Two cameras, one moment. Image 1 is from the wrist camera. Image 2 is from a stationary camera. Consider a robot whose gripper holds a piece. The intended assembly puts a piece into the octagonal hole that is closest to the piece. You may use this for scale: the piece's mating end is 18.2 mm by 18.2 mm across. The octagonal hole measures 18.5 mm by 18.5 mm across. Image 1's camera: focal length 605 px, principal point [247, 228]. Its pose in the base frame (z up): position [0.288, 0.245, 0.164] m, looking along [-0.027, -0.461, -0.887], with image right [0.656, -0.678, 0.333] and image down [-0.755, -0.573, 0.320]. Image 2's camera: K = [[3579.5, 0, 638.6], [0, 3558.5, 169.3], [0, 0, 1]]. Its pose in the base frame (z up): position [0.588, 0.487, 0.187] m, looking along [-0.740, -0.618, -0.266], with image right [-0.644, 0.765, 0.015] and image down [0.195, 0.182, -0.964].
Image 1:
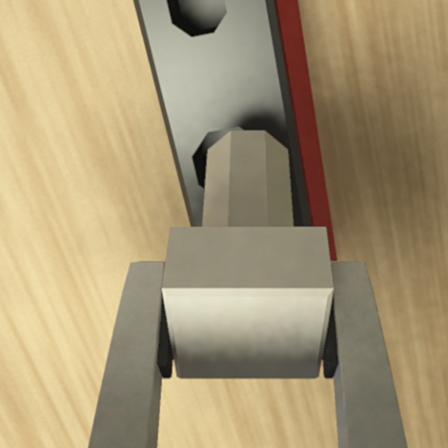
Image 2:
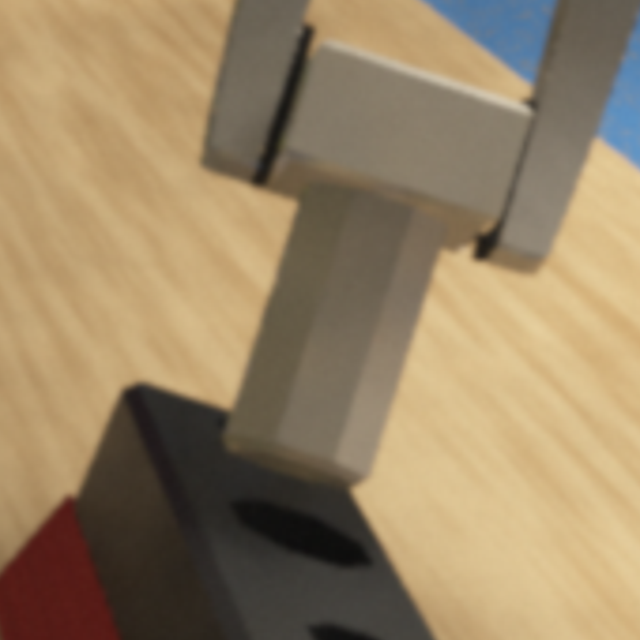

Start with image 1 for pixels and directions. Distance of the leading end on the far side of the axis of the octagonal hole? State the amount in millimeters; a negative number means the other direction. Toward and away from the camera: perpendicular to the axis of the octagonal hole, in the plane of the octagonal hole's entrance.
-5.3
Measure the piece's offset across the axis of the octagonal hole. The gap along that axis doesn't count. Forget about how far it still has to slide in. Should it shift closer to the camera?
No
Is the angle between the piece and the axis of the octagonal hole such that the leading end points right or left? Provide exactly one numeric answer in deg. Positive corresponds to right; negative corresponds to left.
-8
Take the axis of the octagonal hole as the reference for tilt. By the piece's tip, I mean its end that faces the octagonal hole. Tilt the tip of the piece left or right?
Right
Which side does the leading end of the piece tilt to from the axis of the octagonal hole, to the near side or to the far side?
Near side
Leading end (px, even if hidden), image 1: [247, 159]
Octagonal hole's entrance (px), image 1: [230, 164]
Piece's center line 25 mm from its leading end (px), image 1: [247, 237]
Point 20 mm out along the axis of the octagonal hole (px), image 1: [223, 193]
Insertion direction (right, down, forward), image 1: [0.06, -0.41, 0.91]
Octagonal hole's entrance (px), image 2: [301, 533]
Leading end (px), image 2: [292, 467]
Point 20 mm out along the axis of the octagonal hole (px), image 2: [362, 390]
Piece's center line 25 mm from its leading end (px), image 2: [352, 278]
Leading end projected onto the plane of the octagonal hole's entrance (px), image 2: [266, 530]
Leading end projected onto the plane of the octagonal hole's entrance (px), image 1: [249, 148]
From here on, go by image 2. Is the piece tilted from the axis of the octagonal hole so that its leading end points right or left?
Right
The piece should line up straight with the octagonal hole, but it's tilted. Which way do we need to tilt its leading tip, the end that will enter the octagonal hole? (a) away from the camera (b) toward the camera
a
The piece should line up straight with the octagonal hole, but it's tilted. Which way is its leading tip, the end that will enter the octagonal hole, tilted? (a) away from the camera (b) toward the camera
b
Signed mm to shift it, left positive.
-4.2 mm
